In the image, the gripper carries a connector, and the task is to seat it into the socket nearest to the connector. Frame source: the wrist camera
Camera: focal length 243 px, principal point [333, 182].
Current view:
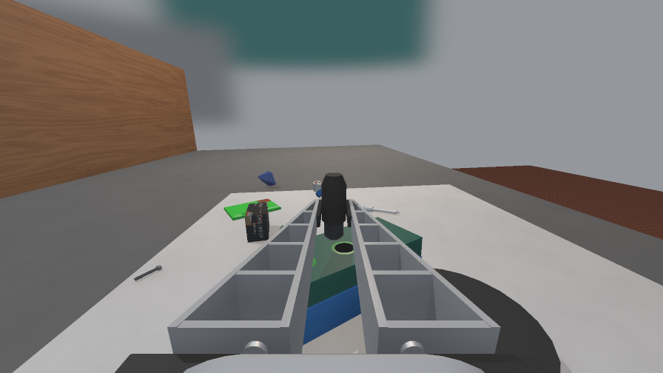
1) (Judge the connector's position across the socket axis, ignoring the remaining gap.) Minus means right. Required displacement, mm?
-7.5 mm
